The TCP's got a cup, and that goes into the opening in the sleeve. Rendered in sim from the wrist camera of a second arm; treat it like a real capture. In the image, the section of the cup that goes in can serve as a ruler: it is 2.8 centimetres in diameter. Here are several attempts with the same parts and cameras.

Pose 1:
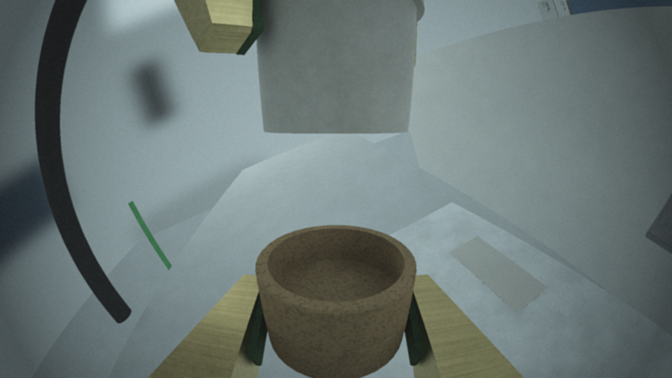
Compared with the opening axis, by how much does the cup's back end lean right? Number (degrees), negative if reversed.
0
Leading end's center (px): [336, 128]
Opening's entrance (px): [336, 257]
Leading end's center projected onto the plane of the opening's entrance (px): [336, 257]

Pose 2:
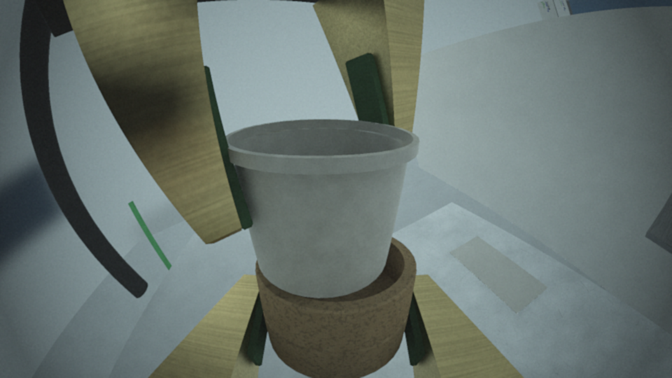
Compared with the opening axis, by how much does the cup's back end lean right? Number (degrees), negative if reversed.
1
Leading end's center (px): [321, 251]
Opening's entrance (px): [336, 257]
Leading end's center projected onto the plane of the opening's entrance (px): [322, 261]
